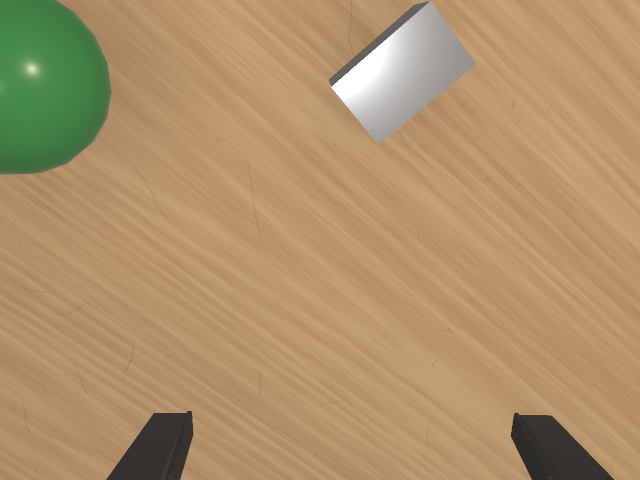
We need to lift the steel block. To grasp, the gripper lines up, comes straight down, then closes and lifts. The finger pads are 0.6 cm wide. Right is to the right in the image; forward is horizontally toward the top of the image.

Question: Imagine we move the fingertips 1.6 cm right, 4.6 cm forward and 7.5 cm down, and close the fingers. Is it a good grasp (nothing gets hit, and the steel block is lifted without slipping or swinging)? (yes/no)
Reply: no

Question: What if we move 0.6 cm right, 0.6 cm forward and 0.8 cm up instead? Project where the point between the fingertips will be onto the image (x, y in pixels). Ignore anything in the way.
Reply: [384, 424]

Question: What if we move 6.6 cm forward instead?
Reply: [360, 120]

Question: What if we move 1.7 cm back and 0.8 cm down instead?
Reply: [349, 460]

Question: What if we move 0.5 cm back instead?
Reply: [352, 441]

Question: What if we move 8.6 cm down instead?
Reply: [337, 270]

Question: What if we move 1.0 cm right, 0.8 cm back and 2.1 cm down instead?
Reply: [387, 396]
